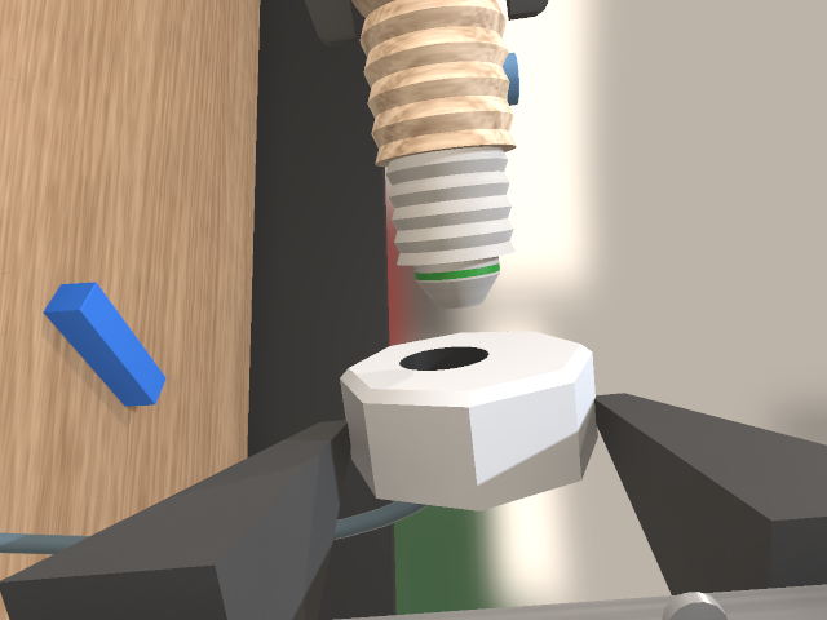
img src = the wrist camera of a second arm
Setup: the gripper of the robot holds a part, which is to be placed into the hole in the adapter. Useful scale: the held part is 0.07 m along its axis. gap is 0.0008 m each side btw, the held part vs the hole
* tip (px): (460, 304)
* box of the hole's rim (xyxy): [399, 346, 488, 370]
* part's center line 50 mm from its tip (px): (434, 48)
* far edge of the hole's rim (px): (443, 347)
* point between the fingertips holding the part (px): (432, 29)
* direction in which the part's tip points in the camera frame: [0.11, 0.98, 0.17]
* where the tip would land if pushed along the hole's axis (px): (466, 355)
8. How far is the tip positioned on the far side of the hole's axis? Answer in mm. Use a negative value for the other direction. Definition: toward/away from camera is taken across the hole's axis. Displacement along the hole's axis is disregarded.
-0.1
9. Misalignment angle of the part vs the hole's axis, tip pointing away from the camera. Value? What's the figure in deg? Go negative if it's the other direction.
0
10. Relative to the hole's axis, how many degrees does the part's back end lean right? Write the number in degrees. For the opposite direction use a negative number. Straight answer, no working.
0
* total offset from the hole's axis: 4.7 mm
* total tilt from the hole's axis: 0 degrees
